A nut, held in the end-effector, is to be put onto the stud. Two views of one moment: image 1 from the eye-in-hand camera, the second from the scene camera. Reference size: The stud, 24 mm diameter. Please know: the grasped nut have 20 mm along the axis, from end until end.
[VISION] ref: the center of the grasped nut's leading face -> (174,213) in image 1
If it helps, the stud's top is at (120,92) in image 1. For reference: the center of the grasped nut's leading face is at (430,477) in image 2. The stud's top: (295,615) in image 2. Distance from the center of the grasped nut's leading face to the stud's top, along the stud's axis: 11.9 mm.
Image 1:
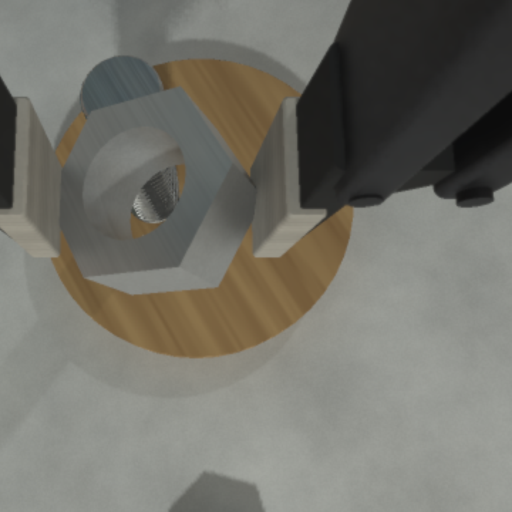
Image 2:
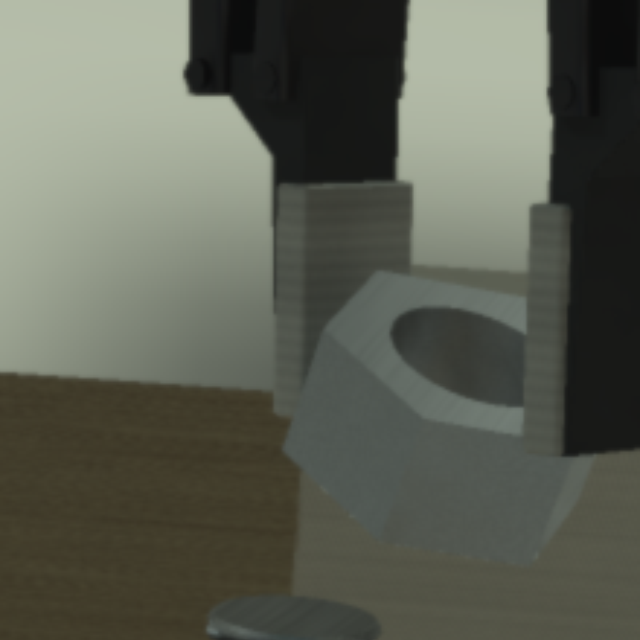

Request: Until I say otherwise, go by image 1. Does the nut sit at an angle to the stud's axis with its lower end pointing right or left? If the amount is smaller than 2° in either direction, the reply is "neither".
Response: right
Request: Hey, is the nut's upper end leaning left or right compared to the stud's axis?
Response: left
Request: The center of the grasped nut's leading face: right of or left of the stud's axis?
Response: right
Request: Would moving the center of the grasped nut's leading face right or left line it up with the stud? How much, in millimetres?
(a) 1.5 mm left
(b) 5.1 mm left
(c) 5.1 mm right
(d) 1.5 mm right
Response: b
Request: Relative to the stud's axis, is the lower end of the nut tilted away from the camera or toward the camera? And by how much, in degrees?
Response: 9.2° toward
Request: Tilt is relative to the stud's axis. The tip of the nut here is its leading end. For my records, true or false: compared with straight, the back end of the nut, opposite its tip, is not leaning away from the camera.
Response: False
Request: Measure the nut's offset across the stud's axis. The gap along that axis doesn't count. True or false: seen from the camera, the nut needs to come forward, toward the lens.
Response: False
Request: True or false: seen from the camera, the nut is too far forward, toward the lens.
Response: True
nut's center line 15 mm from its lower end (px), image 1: (144,191)
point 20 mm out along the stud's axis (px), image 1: (107,49)
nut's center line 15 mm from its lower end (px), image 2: (463,388)
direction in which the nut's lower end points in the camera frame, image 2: [-0.27, 0.76, 0.59]
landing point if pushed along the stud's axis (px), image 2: (423,559)
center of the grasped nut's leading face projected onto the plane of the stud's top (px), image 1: (177,226)
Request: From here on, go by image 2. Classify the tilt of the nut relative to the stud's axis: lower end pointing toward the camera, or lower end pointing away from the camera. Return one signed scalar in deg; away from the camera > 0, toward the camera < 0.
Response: 18.7
